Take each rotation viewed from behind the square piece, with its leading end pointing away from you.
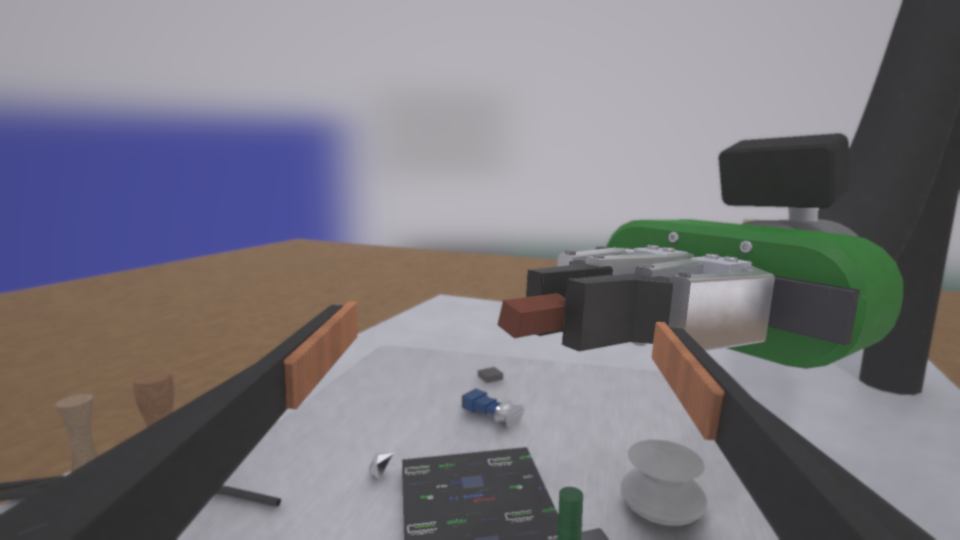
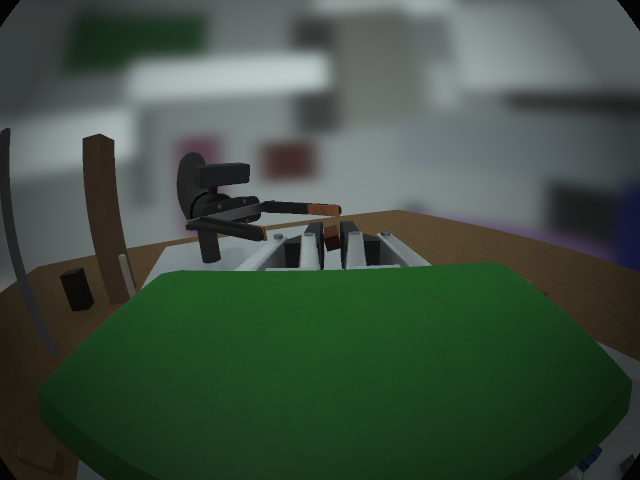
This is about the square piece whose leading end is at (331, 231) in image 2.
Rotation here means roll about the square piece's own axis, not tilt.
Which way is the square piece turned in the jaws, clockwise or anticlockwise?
anticlockwise
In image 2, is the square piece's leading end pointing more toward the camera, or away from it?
away
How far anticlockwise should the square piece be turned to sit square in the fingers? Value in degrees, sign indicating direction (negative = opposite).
-14
